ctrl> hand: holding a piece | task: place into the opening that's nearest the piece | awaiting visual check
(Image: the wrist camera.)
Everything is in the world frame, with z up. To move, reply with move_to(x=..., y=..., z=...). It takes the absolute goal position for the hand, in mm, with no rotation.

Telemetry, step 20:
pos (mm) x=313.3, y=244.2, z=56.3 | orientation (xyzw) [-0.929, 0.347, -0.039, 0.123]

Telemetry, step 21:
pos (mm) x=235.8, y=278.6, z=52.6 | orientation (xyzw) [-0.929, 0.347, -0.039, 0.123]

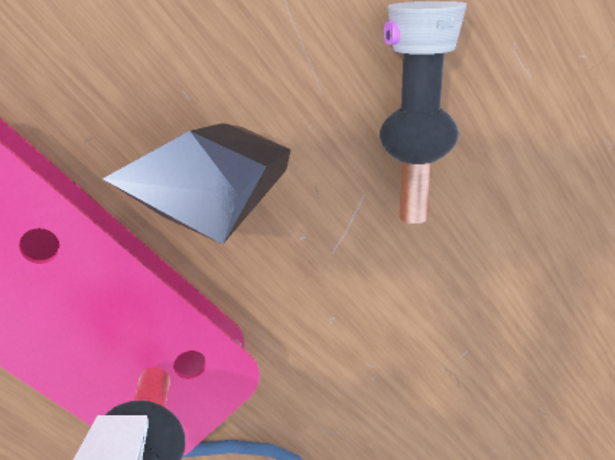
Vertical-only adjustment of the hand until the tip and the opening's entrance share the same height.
move_to(x=235.8, y=278.6, z=46.9)
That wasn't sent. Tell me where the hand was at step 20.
x=313.3, y=244.2, z=56.3
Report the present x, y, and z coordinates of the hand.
x=235.8, y=278.6, z=52.6
